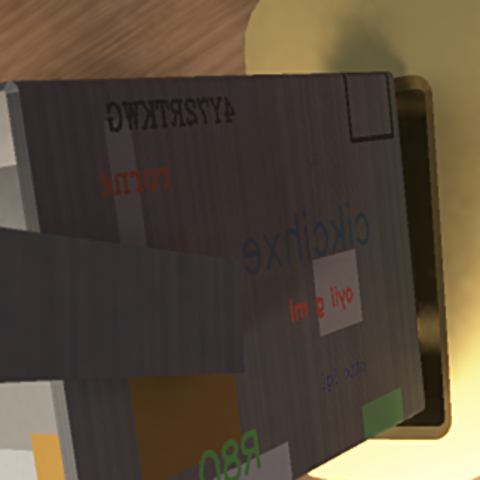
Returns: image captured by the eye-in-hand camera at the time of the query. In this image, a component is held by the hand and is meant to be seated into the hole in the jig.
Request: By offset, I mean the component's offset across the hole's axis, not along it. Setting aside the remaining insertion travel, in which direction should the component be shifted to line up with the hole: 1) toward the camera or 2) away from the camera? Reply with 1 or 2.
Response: 1

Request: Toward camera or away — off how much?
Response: 1.1 mm away from the camera.

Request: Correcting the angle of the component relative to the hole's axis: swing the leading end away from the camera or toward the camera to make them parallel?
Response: away

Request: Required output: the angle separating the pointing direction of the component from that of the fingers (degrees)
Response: 11°

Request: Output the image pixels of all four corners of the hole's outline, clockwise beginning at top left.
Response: (315, 104), (419, 86), (441, 428), (338, 428)

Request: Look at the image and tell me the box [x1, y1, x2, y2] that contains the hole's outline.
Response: [315, 86, 441, 428]

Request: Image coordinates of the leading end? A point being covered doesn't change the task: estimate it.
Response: (362, 248)

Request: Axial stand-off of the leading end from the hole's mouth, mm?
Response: 3.1 mm

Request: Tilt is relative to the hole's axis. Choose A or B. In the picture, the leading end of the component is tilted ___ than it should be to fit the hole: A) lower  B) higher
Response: B

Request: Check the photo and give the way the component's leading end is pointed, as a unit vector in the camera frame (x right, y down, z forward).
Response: [0.61, -0.22, 0.76]

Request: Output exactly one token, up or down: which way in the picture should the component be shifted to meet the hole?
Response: down

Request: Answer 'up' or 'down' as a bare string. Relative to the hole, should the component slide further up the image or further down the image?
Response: down

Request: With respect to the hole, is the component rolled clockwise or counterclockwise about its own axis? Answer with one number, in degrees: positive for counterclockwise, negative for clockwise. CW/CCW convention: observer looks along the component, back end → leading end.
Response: -1

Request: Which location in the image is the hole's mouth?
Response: (377, 264)

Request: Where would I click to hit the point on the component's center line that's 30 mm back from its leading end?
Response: (264, 275)

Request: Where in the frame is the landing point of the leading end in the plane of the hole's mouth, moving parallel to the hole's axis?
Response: (370, 248)
